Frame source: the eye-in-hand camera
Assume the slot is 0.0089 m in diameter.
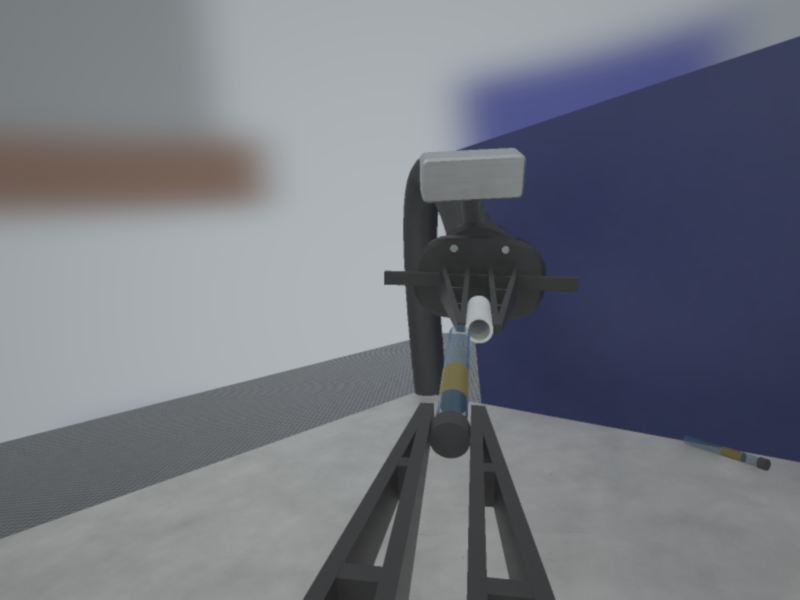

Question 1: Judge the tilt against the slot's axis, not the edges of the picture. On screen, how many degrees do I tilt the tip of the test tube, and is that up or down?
5°, down
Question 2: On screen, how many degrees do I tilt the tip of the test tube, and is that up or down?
5°, down
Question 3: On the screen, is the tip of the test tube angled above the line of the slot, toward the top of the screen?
Yes
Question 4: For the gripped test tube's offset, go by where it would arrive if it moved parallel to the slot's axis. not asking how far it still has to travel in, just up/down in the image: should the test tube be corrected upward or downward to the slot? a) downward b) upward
a
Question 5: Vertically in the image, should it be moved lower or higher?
Lower
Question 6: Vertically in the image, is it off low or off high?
High
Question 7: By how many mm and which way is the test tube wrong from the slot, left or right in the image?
7 mm left
